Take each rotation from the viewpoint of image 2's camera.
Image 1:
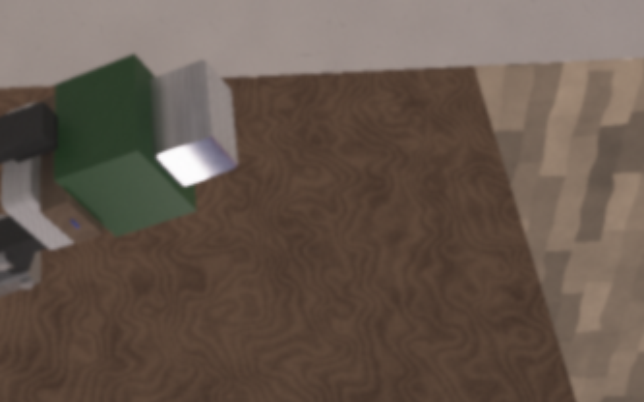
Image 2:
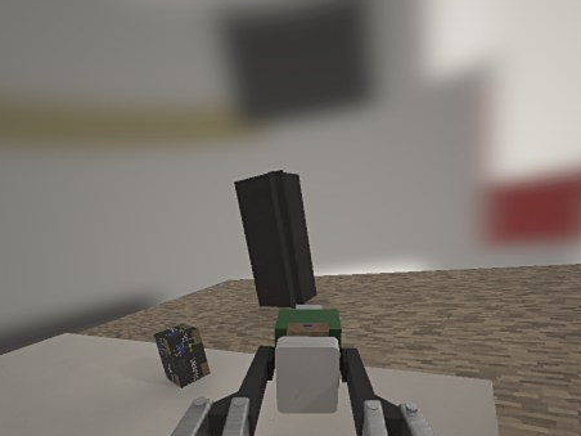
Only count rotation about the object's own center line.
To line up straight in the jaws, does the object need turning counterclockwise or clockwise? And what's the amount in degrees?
1.5 deg clockwise
